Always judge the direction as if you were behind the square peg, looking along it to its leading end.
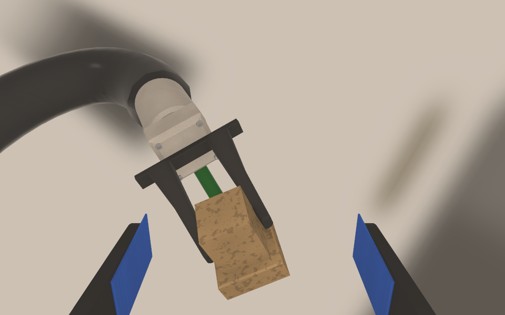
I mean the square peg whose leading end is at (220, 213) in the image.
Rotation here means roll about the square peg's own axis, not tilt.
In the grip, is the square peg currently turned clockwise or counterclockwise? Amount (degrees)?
Counterclockwise, 14°

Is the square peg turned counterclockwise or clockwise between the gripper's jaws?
Counterclockwise
